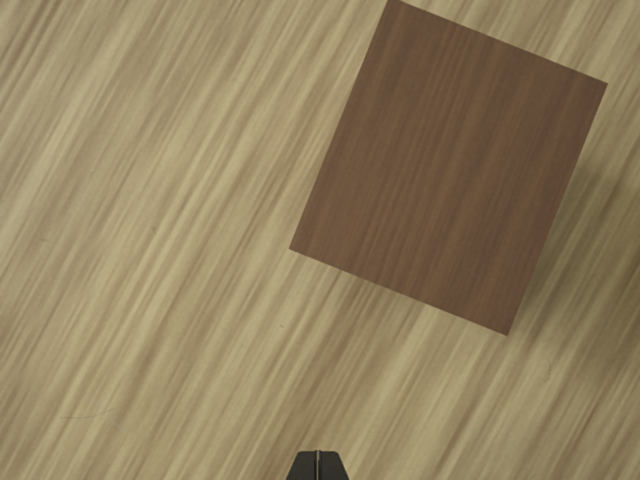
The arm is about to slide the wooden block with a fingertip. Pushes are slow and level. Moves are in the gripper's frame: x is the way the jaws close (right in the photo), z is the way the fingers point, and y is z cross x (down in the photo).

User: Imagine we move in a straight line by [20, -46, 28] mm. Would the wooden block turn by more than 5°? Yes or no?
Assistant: No

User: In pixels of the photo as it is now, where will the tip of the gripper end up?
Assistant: [398, 250]

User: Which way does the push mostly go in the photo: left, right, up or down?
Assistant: up

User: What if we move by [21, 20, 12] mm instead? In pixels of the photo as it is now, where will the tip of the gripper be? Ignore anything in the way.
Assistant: [388, 461]
